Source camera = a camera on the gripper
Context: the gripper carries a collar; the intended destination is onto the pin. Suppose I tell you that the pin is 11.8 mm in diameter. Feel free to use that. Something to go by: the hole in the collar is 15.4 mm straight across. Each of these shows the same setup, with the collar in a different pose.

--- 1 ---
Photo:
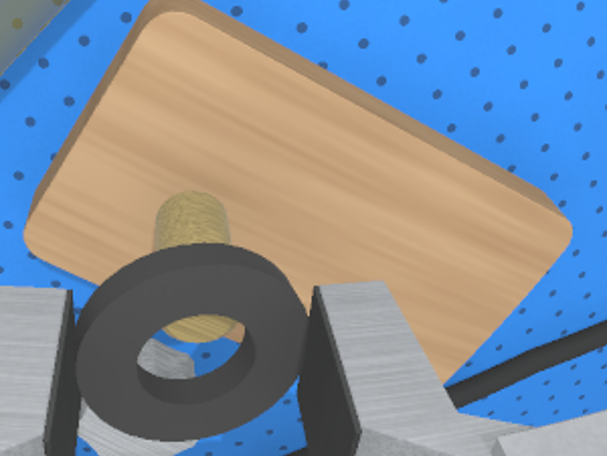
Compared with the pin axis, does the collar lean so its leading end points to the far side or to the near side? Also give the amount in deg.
3° to the far side

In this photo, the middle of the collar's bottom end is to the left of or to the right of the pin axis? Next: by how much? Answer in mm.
2 mm left

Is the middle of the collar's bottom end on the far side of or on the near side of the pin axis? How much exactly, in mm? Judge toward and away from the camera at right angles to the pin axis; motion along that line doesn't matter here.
0 mm
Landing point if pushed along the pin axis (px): (187, 319)

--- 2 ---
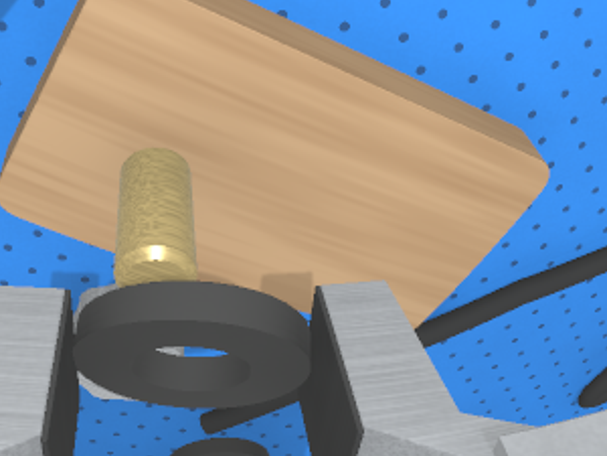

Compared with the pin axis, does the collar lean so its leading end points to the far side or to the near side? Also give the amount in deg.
14° to the near side

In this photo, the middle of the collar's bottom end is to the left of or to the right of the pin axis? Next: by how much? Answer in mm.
5 mm right

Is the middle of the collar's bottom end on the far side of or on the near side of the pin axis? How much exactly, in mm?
1 mm to the far side
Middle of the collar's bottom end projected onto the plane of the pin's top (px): (190, 283)

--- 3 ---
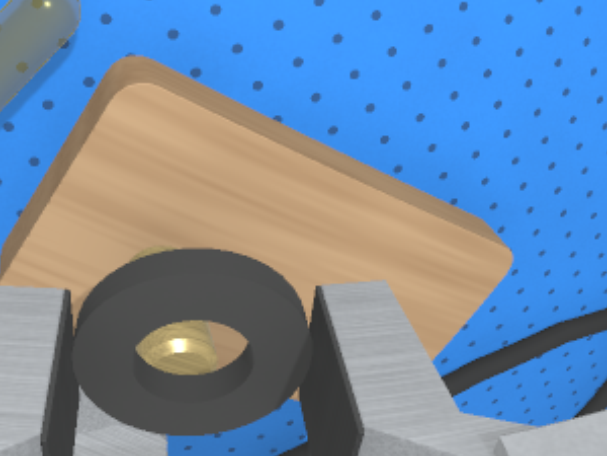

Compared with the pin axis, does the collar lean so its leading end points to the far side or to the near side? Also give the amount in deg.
2° to the far side

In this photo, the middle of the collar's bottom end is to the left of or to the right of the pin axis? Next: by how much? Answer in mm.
3 mm right

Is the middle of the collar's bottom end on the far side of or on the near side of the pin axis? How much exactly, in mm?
12 mm to the near side
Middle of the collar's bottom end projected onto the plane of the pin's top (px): (186, 314)

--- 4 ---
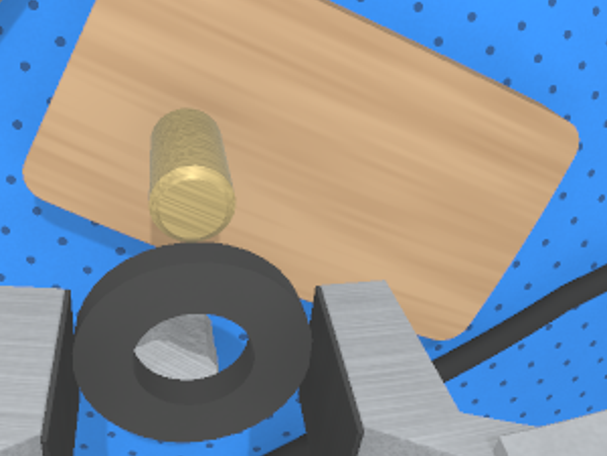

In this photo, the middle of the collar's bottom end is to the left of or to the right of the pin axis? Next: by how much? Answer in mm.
2 mm left

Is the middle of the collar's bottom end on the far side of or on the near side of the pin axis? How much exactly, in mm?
15 mm to the far side
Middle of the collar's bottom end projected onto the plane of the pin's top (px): (188, 300)

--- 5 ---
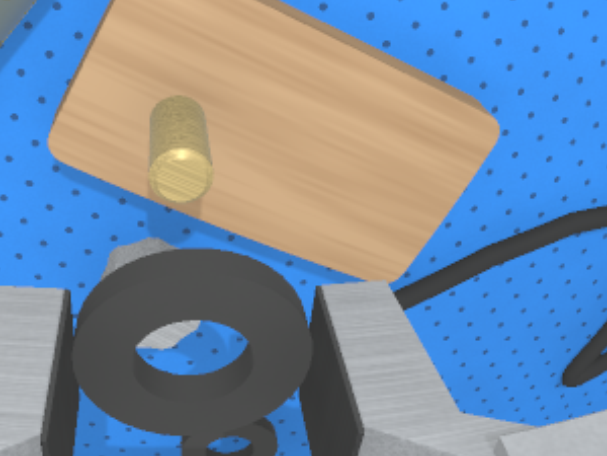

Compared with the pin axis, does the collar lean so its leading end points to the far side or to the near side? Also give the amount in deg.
0°

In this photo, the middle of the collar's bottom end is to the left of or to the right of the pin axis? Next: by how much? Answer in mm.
0 mm

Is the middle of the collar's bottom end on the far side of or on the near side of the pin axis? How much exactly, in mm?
0 mm
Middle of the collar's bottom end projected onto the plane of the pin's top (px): (181, 180)

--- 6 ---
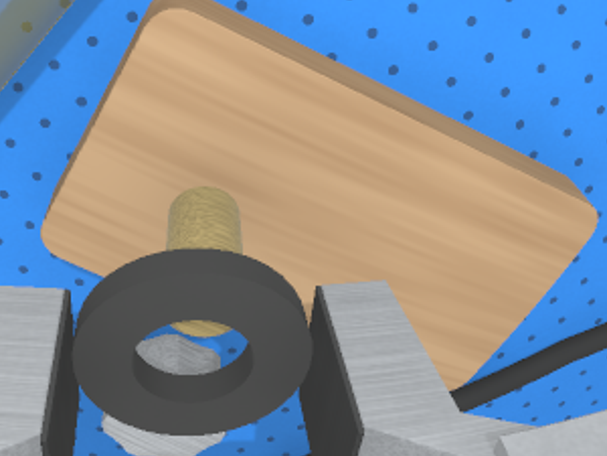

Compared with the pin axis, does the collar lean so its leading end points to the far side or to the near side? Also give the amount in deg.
0°

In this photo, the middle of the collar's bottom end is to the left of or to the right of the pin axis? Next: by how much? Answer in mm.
2 mm left

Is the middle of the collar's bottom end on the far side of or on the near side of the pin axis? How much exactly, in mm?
0 mm
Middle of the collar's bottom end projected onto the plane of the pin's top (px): (191, 314)

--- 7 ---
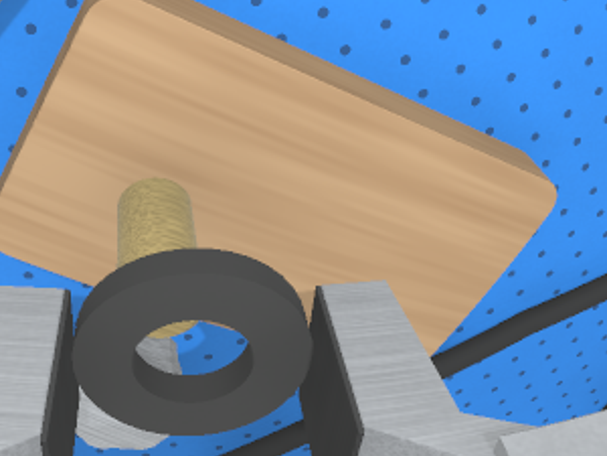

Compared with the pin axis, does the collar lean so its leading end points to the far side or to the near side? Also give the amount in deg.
3° to the far side

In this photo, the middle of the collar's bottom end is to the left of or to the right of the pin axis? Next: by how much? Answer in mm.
4 mm right

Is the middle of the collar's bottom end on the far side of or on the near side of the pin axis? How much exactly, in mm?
3 mm to the far side
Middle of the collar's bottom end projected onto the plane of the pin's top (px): (190, 326)

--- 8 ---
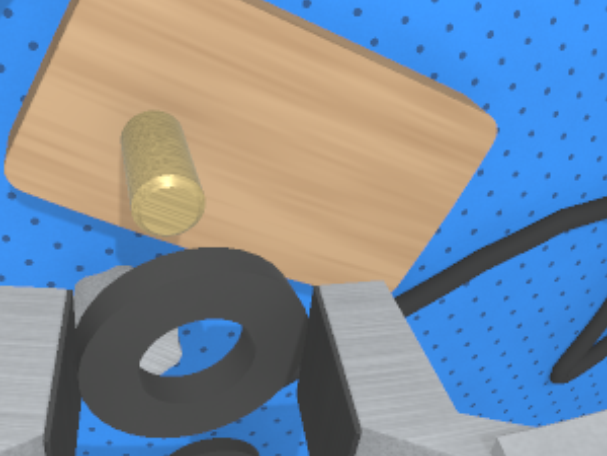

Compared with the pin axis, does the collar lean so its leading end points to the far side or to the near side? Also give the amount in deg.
2° to the near side

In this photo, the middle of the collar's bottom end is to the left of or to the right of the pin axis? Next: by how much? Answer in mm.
2 mm left

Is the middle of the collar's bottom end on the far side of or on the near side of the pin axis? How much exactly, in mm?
5 mm to the far side
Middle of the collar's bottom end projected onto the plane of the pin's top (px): (164, 236)
